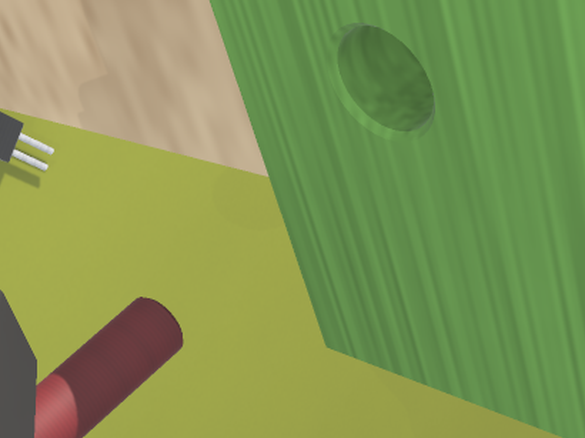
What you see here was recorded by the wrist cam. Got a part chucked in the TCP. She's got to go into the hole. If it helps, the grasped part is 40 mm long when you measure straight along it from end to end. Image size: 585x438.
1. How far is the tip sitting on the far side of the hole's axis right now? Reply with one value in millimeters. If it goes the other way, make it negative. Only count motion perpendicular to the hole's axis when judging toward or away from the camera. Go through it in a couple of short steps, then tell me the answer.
Tip at (161, 321), hole at (379, 84)
Gap along the axis ≈ 6.7 mm
Pushed straight in, it lands at (225, 266)
Its miss has a component of 229.1 px away from the camera
Scale that way ≈ 8.35 px/mm
Offset = 229.1 / 8.35 = 27.4 mm
Answer: 27.4
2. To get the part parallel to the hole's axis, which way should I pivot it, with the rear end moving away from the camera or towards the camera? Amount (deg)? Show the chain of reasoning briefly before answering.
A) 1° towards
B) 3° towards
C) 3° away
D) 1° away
If it were straight, the part would be seen about 67° from end-on
It's seen about 64° from end-on
Its rear end leans 67 - 64 = 3° towards the camera, so its tip points away from the camera
Answer: C
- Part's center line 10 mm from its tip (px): (64, 407)
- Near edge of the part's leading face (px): (173, 311)
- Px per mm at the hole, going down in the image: 18.7
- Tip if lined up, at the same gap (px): (294, 154)
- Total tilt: 3°
